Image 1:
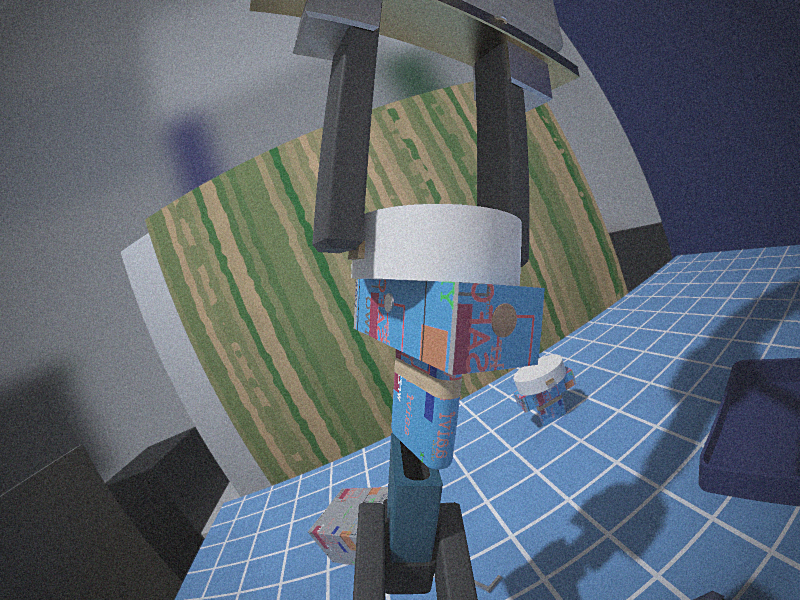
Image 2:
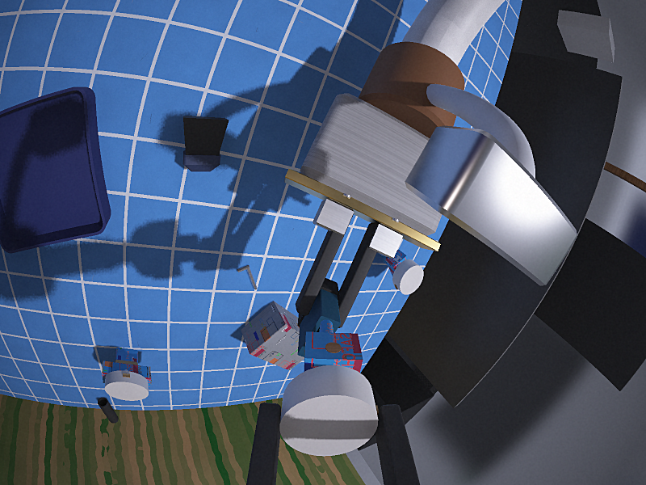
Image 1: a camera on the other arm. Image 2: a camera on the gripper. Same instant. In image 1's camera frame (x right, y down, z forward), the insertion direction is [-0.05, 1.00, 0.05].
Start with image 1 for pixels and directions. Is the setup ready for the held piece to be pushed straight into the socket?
Not yet. Roll the held piece 22° clockwise, as seen from its tail end. Move the held piece 1 mm left and 8 mm away from the camera. Then slide it straight in.

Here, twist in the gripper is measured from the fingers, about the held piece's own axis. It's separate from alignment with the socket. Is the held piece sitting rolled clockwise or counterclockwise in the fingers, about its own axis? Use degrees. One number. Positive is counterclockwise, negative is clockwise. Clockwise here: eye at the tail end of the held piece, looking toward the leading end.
0

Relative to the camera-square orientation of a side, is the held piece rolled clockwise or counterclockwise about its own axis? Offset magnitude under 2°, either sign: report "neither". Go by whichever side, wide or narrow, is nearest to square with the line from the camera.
Counterclockwise
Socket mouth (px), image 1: (413, 455)
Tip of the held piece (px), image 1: (418, 446)
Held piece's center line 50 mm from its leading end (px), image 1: (431, 256)
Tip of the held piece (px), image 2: (324, 338)
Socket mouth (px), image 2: (318, 339)
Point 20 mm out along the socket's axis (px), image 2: (318, 364)
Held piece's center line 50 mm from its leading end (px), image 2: (328, 415)
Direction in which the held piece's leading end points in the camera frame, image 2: [-0.01, -0.36, 0.93]
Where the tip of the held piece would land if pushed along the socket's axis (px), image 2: (324, 330)
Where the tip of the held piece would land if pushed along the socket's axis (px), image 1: (416, 469)
